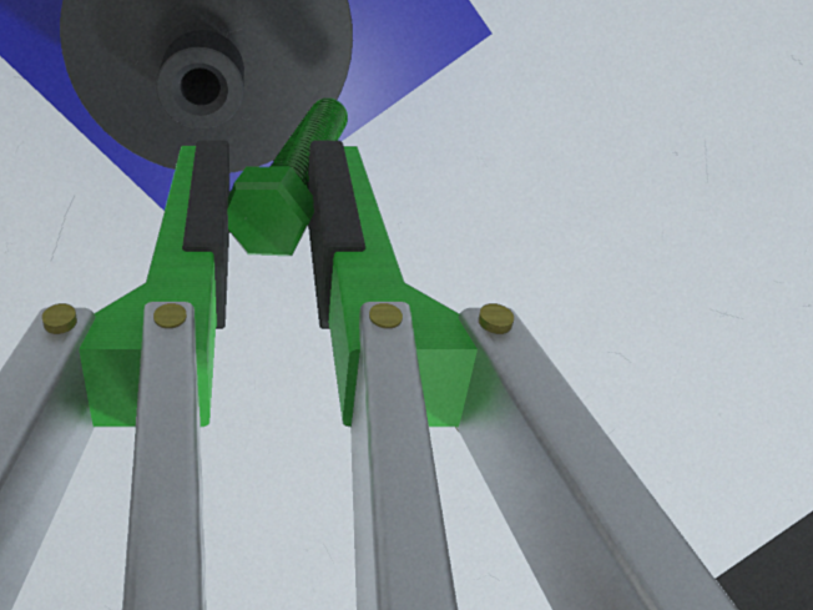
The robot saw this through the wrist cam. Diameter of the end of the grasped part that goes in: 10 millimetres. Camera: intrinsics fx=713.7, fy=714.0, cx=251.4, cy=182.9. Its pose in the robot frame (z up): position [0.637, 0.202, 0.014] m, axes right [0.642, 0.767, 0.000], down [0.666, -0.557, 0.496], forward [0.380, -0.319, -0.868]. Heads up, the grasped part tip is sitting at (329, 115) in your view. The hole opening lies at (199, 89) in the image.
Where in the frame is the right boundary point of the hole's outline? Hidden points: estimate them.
(220, 89)
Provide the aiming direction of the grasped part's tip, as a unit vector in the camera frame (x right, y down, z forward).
[0.32, -0.44, 0.84]
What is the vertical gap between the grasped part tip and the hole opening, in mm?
5.8
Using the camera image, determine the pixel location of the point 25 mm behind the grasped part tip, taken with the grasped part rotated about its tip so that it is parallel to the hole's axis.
(340, 162)
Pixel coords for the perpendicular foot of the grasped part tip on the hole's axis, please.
(198, 98)
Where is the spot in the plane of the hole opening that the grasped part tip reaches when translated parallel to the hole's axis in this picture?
(327, 106)
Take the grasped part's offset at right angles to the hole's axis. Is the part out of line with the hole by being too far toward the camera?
No
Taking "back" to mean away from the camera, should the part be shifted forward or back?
forward
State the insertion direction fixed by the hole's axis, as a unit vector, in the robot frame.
[0.00, 0.00, -1.00]
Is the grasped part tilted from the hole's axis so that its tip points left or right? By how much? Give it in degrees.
18° right
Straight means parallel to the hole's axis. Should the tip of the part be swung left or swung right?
It should be swung left.
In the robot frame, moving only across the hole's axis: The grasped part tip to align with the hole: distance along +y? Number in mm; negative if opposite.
-22.0
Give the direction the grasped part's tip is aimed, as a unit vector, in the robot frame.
[0.23, 0.22, -0.95]
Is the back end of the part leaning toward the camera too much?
Yes
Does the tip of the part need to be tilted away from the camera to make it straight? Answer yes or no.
no
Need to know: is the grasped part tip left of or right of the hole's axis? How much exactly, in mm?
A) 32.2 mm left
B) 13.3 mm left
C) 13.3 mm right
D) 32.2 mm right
D
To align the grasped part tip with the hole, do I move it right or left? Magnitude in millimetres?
32.2 mm left
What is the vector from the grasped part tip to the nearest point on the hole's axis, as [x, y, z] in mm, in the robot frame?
[-24.3, -22.0, 0.0]
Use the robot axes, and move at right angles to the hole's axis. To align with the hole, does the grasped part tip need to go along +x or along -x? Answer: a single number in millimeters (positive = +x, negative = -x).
-24.3
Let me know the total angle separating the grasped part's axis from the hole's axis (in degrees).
19
